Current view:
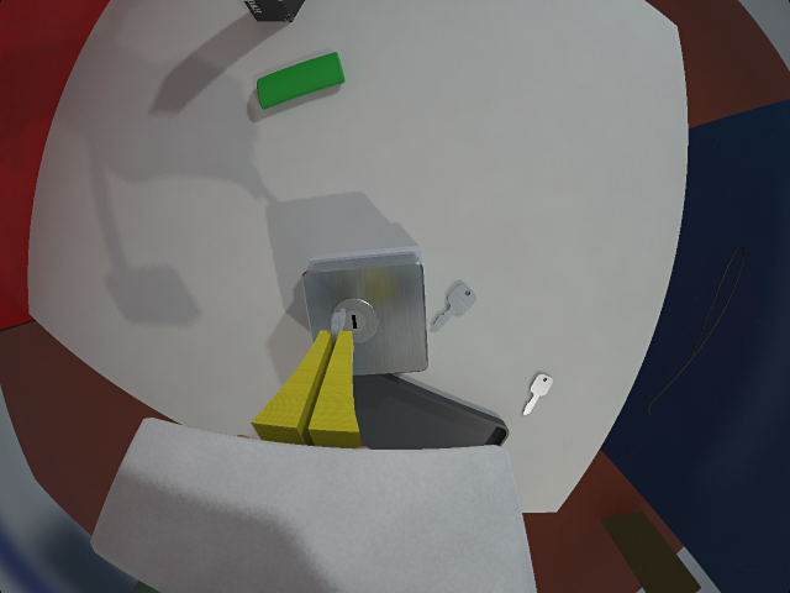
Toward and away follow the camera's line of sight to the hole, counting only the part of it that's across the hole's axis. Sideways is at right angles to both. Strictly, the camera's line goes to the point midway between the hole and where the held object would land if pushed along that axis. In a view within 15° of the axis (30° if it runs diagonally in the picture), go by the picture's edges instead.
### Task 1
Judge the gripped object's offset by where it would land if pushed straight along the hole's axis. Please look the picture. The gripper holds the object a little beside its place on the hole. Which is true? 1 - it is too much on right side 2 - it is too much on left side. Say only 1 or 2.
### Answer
2

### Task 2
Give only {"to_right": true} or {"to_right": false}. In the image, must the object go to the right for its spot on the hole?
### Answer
{"to_right": true}

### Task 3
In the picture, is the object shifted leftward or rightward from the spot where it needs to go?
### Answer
It's shifted leftward.

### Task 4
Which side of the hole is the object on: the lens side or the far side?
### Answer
the lens side

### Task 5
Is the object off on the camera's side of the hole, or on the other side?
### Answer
the camera's side

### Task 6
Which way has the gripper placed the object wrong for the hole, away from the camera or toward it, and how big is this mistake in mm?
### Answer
Toward the camera, 8 mm.

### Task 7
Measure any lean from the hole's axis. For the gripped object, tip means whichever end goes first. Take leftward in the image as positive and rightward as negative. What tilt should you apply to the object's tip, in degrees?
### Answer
-3.0°

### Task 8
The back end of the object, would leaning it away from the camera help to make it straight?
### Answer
Yes

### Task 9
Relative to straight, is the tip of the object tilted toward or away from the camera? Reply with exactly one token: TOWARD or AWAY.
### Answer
AWAY
